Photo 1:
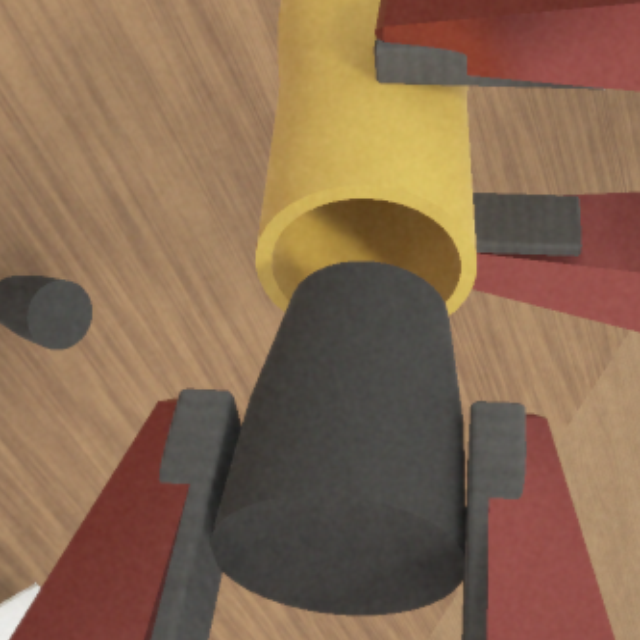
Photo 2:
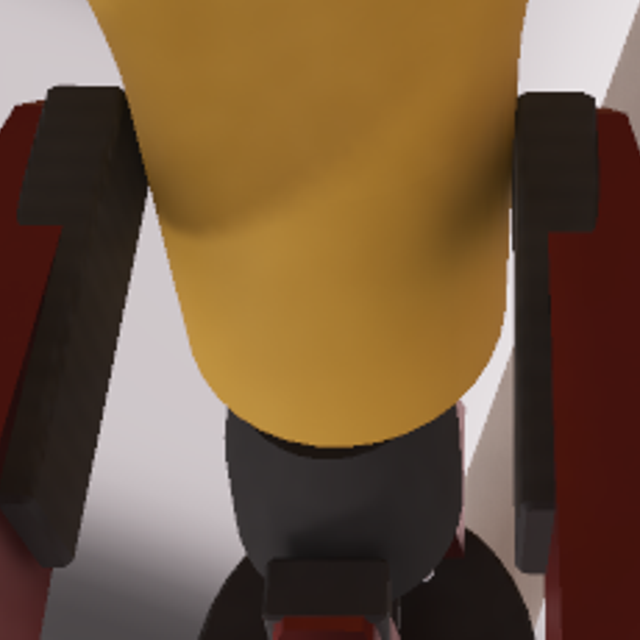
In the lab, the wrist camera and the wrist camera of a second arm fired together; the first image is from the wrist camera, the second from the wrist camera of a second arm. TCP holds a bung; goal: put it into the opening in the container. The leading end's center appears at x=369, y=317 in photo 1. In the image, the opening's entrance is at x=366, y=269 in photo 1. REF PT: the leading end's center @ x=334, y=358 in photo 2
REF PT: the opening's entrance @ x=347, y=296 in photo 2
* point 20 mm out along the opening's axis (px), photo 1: x=362, y=373
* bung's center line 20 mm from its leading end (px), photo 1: x=354, y=432
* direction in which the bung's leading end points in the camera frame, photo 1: [0.05, -0.77, 0.64]
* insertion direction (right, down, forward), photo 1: [-0.01, -0.78, 0.63]
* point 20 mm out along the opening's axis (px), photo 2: x=356, y=391
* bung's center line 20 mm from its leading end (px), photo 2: x=343, y=433
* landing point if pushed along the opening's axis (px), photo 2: x=328, y=302
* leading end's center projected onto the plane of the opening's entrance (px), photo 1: x=371, y=260
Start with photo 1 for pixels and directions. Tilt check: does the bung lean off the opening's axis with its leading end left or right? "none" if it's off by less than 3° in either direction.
right
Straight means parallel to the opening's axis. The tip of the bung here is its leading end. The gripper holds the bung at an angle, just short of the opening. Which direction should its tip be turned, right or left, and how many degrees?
Left, 3.9 degrees
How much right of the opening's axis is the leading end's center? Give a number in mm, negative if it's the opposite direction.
0.7
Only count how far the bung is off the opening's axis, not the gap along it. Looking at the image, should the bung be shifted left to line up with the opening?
Yes
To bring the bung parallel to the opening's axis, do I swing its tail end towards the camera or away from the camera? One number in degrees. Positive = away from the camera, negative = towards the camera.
0.3
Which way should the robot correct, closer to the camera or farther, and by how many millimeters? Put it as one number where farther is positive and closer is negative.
+2.0 mm
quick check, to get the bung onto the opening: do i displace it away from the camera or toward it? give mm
away from the camera, 2.0 mm
